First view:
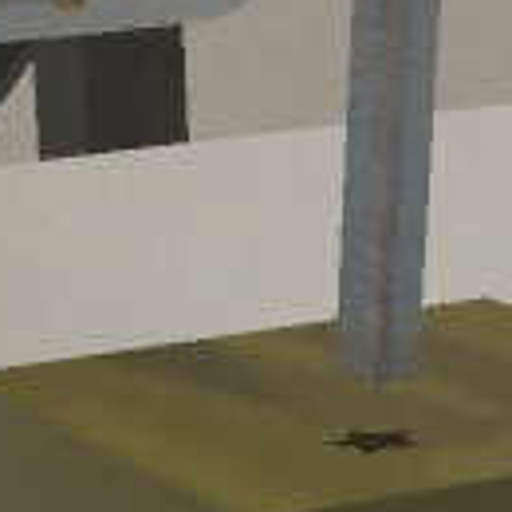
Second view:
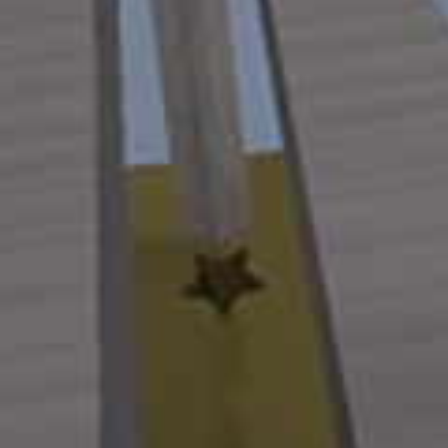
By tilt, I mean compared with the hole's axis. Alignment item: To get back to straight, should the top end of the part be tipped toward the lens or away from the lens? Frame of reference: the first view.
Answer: The top end should be tipped 8° away from the lens.

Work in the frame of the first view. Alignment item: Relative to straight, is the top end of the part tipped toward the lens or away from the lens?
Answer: The top end is tipped 8° toward the lens.

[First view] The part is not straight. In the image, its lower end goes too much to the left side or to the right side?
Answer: left

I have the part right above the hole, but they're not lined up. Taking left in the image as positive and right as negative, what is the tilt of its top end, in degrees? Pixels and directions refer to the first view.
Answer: -4°

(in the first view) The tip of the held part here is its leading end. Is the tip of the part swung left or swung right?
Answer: It's swung left.

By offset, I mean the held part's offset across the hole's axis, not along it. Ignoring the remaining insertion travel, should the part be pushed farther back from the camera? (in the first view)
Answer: Yes.
